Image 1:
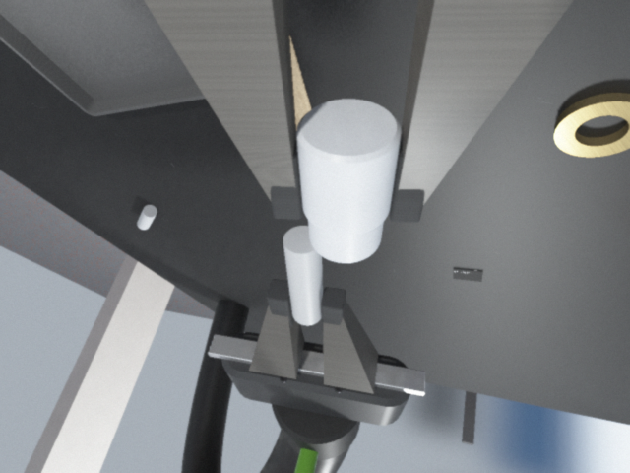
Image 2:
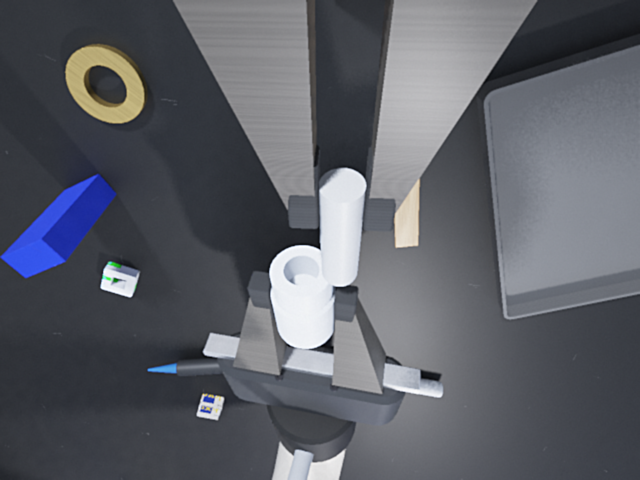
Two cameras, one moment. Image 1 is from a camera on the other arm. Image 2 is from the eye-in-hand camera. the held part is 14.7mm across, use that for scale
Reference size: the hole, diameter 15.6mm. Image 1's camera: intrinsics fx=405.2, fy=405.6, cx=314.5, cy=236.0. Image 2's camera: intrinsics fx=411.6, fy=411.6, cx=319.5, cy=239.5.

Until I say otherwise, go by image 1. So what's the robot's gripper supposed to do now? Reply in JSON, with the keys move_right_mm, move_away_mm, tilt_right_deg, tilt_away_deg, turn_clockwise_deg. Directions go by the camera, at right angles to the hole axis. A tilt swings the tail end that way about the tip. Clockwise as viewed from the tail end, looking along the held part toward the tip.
{"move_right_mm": 16.3, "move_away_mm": -1.5, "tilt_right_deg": 1, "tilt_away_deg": 3, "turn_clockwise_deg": 0}
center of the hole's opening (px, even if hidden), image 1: [345, 234]
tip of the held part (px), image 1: [302, 239]
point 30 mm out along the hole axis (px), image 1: [343, 279]
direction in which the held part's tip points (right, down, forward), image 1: [-0.03, -0.68, -0.74]
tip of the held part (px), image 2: [339, 270]
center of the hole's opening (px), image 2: [301, 270]
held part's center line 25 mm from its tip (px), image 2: [340, 235]
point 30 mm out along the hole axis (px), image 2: [296, 224]
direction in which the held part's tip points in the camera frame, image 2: [0.02, 0.58, 0.82]
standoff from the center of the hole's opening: 3.7 mm
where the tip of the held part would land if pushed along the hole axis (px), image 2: [339, 275]
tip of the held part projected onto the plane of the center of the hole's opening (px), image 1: [301, 233]
